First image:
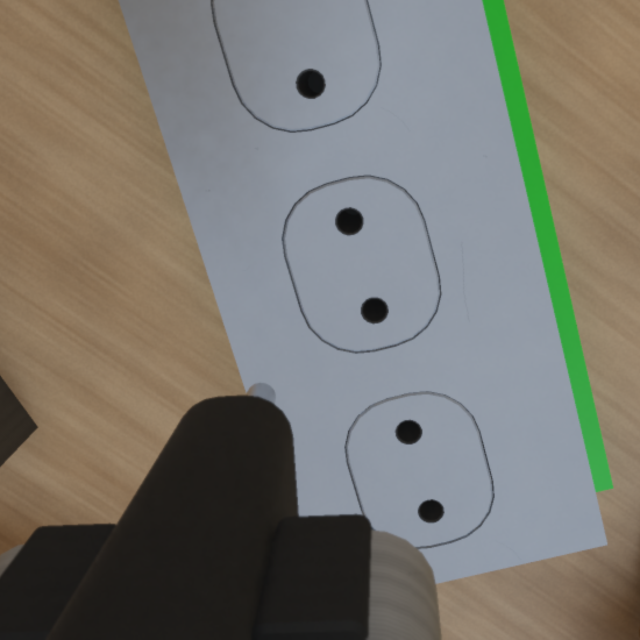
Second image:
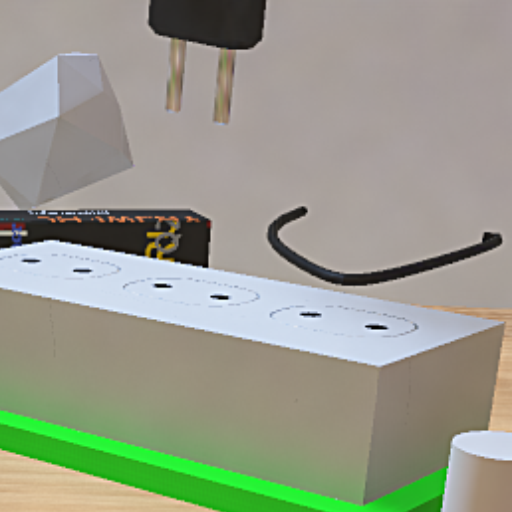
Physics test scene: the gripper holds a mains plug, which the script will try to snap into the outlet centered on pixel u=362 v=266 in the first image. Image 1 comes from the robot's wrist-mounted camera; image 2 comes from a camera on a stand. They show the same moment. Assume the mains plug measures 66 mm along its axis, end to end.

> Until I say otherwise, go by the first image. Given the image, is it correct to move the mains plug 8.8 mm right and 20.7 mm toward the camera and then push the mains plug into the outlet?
Not yet. Tilt the mains plug's back end 4° away from the camera, pivoting on its tip. Turn it 12° counterclockwise, as seen from its back end. Then make that move, and push it straight in.
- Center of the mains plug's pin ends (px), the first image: (266, 455)
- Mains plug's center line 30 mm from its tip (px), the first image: (229, 577)
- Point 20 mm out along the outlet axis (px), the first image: (358, 297)
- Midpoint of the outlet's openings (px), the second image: (191, 291)
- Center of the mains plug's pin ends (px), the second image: (196, 117)
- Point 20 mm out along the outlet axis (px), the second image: (196, 213)
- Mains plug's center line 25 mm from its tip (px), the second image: (205, 15)
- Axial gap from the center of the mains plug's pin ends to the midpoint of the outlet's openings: 41.5 mm
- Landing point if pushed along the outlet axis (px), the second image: (185, 274)
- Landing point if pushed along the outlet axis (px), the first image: (297, 352)

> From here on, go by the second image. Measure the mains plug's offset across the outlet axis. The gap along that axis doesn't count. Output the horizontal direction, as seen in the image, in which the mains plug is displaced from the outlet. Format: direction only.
left

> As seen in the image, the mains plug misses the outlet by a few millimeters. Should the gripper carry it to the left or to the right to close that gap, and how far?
To the right, 1.8 mm
